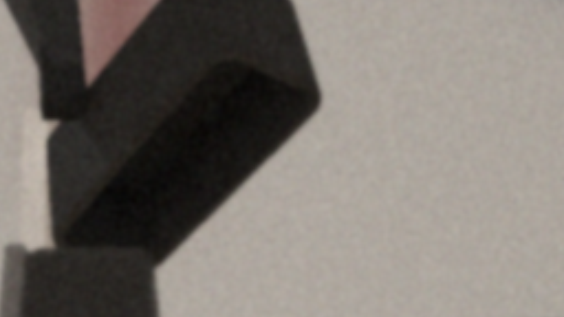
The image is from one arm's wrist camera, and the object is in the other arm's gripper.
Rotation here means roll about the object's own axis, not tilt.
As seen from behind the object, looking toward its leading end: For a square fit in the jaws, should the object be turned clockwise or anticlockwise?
Clockwise

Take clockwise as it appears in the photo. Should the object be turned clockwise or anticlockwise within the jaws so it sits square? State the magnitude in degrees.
25° anticlockwise
